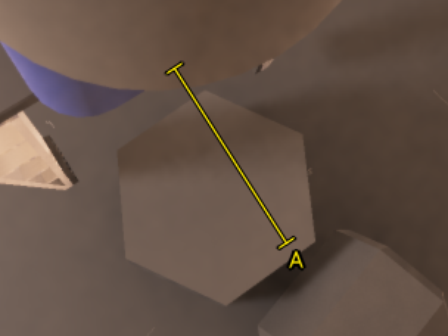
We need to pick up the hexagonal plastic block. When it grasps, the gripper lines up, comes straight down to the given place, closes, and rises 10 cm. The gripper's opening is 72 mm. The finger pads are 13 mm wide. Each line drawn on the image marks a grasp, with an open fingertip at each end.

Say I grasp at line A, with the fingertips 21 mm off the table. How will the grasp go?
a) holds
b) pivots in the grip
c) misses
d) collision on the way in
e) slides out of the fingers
d
